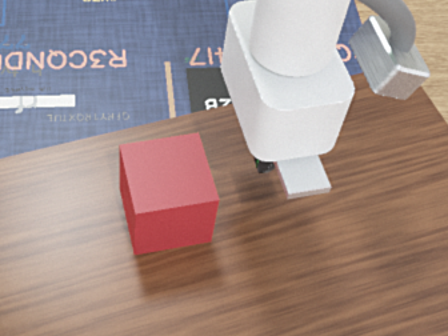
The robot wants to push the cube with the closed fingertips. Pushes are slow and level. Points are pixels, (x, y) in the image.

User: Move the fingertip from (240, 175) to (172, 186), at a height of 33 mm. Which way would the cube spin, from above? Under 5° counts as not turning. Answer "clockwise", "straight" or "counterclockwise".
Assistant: straight
